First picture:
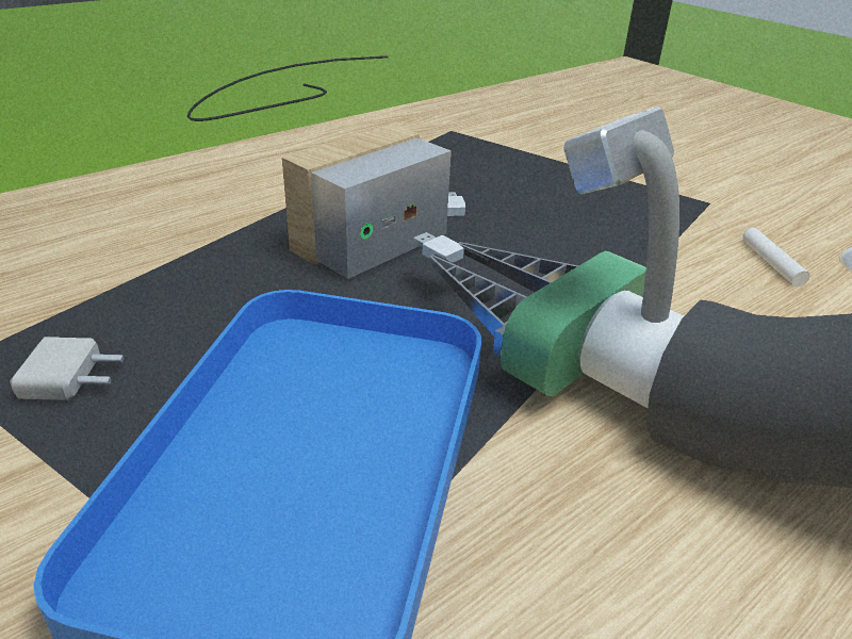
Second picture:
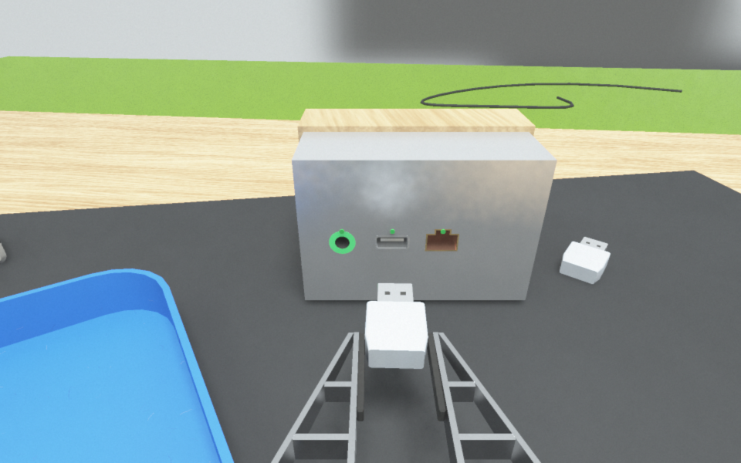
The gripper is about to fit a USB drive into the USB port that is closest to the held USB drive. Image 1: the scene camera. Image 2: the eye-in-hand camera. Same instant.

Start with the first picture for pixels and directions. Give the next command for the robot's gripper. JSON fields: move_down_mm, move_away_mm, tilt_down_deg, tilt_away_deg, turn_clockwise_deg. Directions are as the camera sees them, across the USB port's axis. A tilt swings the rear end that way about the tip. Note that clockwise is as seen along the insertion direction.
{"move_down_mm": -0.2, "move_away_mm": 0.2, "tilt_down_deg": -2, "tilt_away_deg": 1, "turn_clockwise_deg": 0}
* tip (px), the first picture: [419, 237]
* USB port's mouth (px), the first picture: [389, 222]
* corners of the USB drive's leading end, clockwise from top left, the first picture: [413, 237], [426, 231], [426, 237], [413, 243]
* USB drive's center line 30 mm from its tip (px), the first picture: [451, 255]
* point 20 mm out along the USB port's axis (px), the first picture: [409, 232]
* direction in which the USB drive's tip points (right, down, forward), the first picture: [-0.69, -0.44, 0.57]
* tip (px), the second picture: [394, 288]
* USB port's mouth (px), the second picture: [392, 242]
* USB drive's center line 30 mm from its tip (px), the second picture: [396, 352]
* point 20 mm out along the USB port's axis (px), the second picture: [394, 270]
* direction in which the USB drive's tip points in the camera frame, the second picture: [0.04, -0.52, 0.85]
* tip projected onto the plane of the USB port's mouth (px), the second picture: [391, 242]
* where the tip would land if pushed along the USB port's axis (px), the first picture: [388, 222]
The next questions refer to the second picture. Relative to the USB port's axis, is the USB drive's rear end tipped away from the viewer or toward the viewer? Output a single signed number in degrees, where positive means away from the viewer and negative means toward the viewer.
+1
